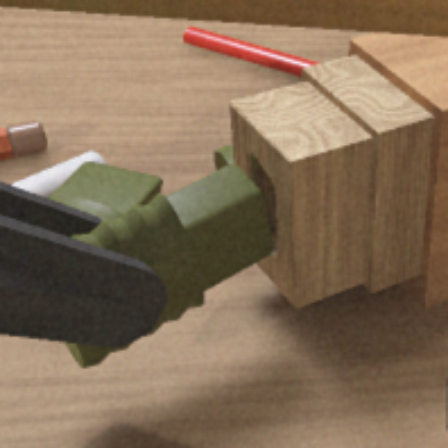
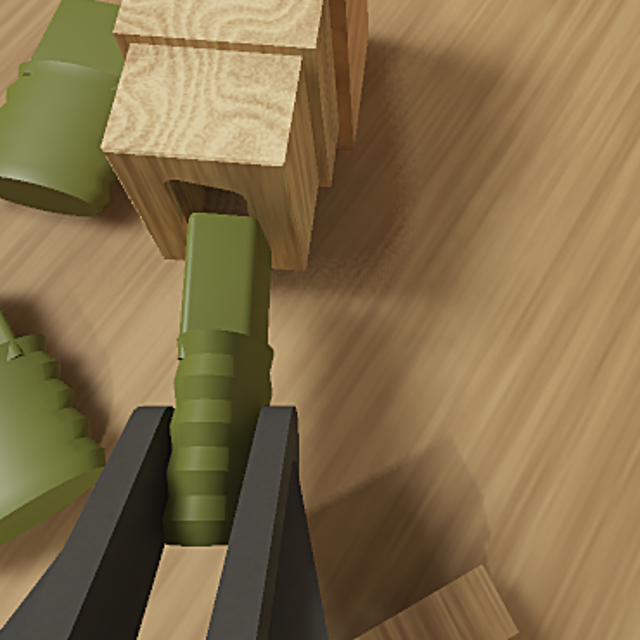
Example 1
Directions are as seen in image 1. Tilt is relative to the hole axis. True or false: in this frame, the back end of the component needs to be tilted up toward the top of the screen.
True
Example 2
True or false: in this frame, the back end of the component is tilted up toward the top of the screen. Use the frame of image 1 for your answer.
False
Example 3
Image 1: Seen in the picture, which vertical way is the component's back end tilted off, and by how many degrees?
Down, 9°
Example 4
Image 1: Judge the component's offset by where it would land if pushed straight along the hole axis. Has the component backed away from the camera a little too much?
No
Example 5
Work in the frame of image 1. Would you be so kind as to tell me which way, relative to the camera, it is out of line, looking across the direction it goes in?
Toward the camera
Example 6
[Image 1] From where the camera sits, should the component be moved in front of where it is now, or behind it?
behind
